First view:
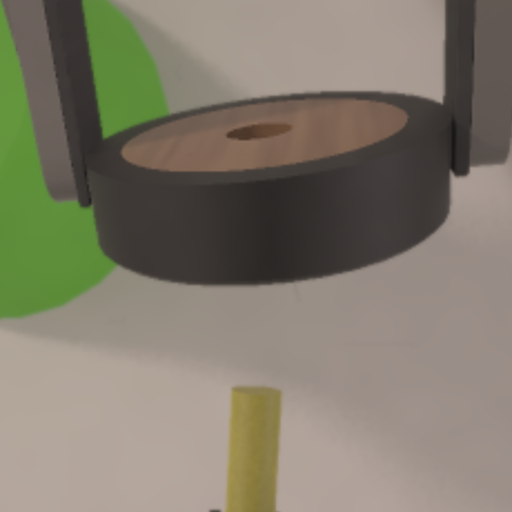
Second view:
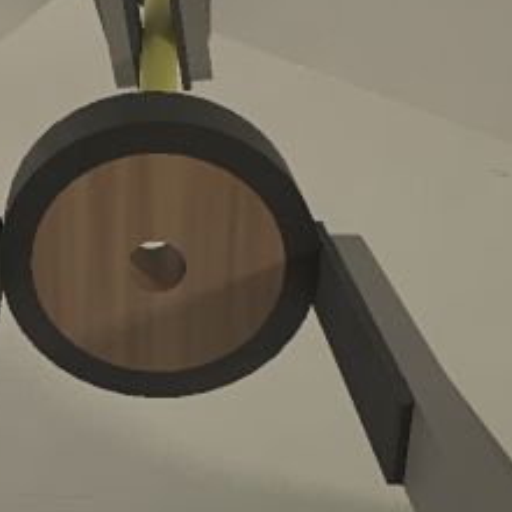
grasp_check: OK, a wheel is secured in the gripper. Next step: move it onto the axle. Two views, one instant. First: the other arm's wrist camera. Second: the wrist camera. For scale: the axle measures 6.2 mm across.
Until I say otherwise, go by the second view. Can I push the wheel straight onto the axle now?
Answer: No. Swing the wheel's back end 5.3 degrees left and 20.6 degrees farther from the camera, pivoting on its leading end. Move the wheel 4 mm farther from the camera. Then push it straight on.
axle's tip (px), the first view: (256, 390)
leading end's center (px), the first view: (265, 221)
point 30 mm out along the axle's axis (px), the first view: (269, 141)
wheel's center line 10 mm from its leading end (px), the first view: (259, 135)
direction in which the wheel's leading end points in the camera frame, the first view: [0.16, 0.89, 0.42]
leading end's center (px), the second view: (150, 224)
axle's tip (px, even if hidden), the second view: (156, 136)
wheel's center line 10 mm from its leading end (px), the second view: (155, 265)
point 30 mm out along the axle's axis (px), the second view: (149, 299)
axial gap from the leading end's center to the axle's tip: 20 mm
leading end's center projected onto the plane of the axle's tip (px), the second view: (154, 119)
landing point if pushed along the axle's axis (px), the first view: (256, 395)
